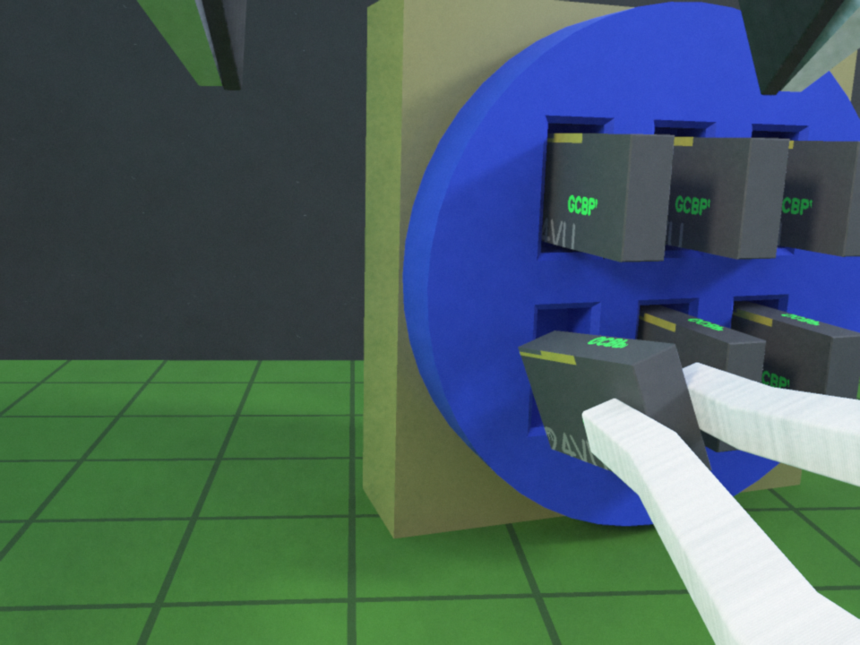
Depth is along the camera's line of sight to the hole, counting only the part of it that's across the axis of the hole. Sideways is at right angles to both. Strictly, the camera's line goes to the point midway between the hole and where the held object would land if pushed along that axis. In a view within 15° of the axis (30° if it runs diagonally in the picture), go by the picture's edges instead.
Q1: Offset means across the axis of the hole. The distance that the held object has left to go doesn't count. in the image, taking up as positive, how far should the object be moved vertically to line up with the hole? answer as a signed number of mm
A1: +6.8 mm
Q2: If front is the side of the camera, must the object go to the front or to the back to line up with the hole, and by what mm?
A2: To the back, 8.4 mm.
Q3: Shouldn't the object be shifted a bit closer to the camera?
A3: No
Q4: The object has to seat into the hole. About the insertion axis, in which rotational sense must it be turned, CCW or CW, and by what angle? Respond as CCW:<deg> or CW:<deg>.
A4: CW:18
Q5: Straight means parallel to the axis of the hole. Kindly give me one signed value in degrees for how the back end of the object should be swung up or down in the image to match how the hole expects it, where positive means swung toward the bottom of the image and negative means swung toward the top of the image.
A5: +10°
